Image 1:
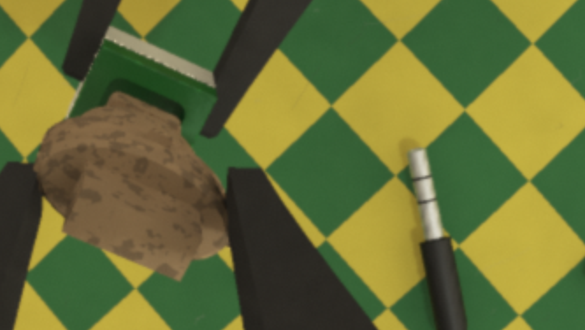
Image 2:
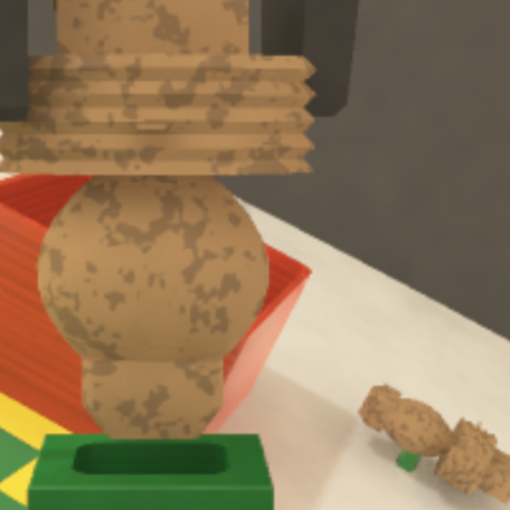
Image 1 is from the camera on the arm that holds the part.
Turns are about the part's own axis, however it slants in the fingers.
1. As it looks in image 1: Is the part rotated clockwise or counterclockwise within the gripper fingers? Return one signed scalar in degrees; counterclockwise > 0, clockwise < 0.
-24
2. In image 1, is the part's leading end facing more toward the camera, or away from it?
Away
